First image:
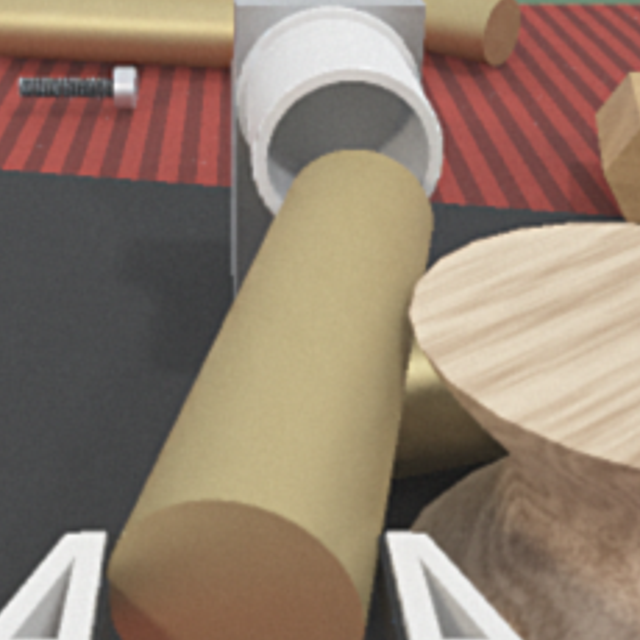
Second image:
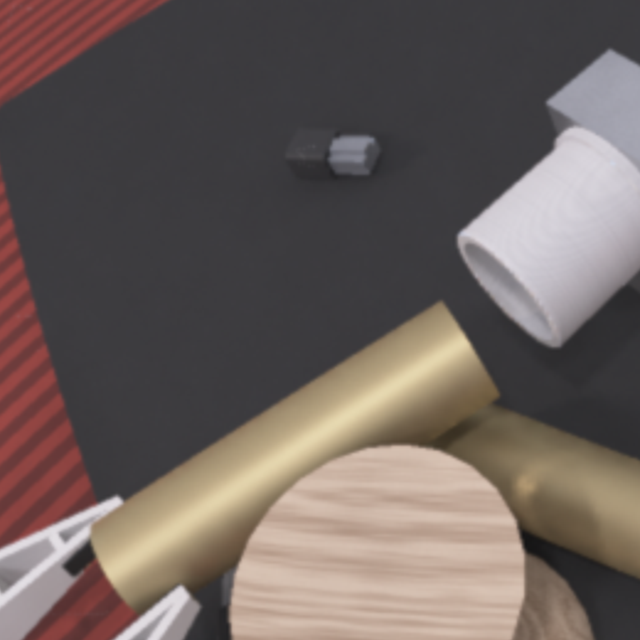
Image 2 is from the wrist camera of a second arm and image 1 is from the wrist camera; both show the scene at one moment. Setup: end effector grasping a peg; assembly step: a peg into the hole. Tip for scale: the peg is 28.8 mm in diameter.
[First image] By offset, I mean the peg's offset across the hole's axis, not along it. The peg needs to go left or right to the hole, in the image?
Right
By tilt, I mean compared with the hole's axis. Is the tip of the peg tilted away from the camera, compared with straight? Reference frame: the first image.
Yes
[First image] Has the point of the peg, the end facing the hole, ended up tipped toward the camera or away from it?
Away from it
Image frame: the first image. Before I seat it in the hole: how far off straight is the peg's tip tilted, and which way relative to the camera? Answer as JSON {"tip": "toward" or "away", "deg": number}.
{"tip": "away", "deg": 5}
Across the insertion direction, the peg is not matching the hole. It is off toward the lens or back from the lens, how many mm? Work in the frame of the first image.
Back from the lens, 6 mm.
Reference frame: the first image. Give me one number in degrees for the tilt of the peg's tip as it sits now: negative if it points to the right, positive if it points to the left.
-13°
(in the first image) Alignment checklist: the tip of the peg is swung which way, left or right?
right
